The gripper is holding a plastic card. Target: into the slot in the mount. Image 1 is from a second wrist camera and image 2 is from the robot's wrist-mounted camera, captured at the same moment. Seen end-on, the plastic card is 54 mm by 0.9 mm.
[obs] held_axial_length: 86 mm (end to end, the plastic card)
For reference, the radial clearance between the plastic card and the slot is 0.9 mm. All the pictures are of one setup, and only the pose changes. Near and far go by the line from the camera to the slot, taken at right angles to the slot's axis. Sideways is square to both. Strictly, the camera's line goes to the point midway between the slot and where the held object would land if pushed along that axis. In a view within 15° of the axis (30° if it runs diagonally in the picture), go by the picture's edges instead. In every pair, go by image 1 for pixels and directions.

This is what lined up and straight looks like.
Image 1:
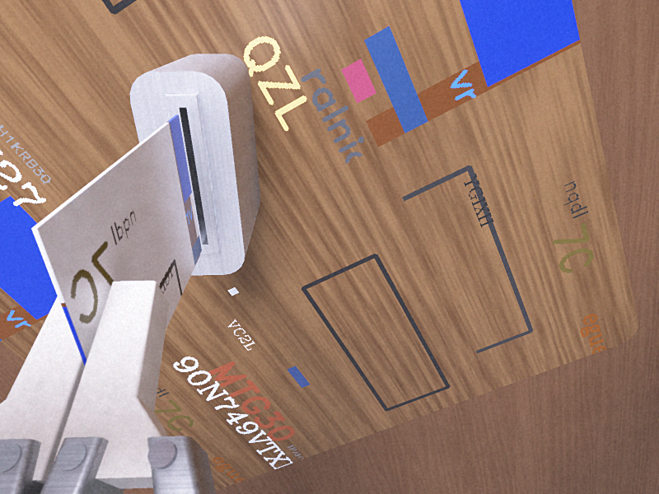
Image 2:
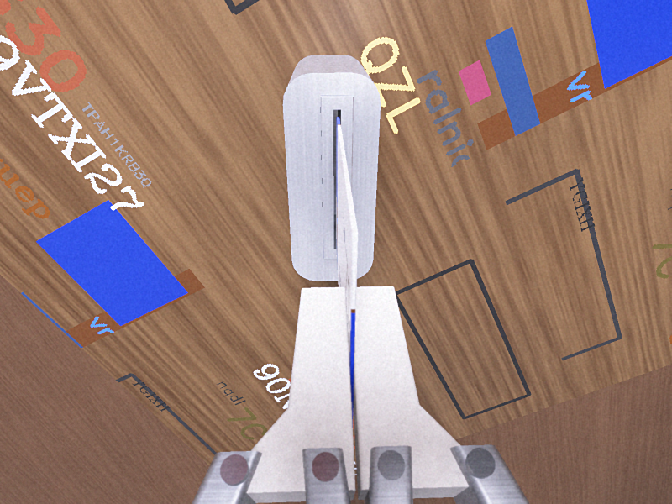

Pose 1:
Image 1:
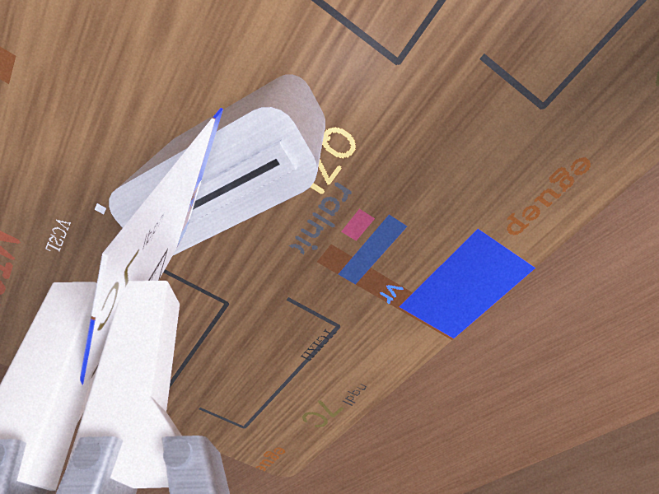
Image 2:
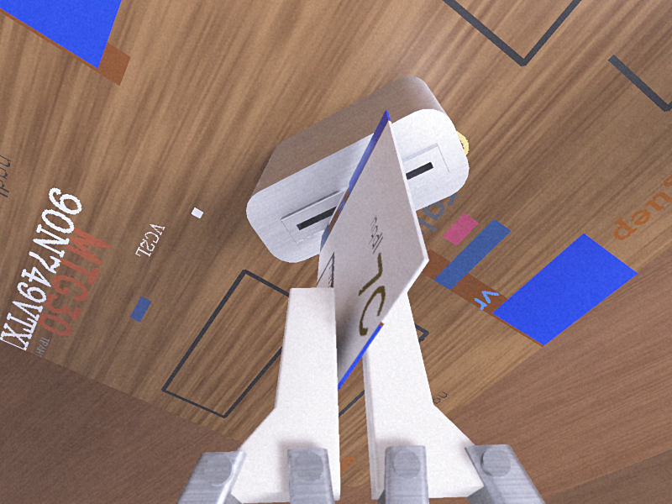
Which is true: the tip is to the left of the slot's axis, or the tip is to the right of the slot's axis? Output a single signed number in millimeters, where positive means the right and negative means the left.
-4

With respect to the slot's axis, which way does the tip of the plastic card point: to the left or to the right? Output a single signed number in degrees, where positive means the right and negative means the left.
-1

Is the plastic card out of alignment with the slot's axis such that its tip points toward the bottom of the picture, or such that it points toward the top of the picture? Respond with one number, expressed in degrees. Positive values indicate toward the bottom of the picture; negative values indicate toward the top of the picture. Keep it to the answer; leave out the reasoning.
-2

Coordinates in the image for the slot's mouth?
[216, 193]

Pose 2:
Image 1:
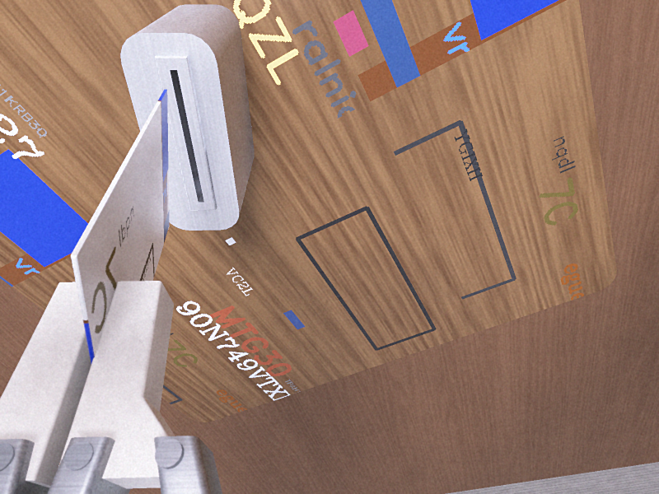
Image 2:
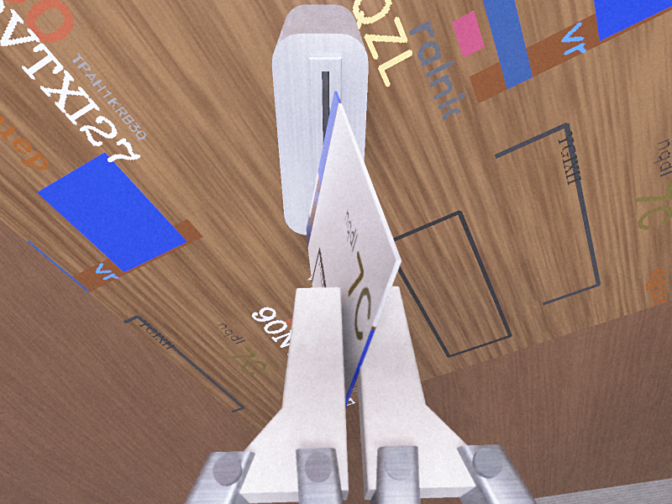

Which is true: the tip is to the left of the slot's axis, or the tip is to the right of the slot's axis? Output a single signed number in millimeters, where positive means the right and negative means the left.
-3

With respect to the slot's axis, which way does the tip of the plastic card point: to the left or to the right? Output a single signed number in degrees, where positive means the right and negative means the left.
-5

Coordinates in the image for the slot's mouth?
[188, 142]
